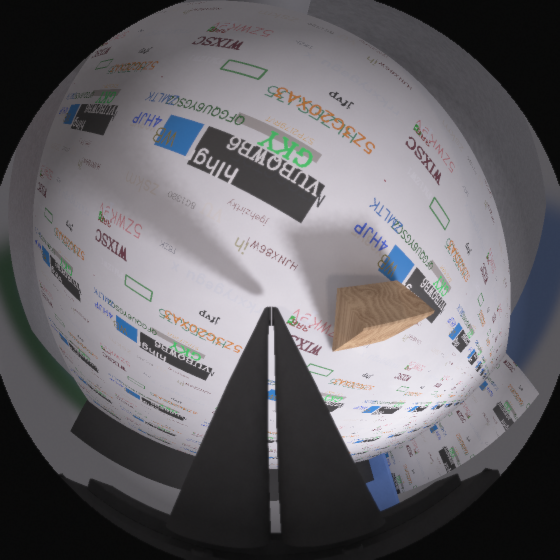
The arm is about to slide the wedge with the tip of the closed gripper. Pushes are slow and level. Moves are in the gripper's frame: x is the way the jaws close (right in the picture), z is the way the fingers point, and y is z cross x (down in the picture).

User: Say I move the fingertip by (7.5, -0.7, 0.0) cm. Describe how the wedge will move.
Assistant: It slides, and turns clockwise by about 35° (seen from above).

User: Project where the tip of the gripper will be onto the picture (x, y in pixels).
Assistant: (371, 299)
